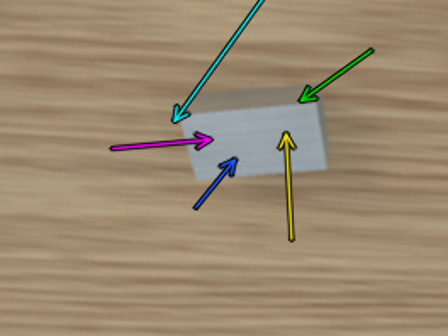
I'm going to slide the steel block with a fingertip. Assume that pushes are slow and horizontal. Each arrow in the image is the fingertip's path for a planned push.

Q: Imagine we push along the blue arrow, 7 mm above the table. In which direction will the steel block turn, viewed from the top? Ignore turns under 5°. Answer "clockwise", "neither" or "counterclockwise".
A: clockwise
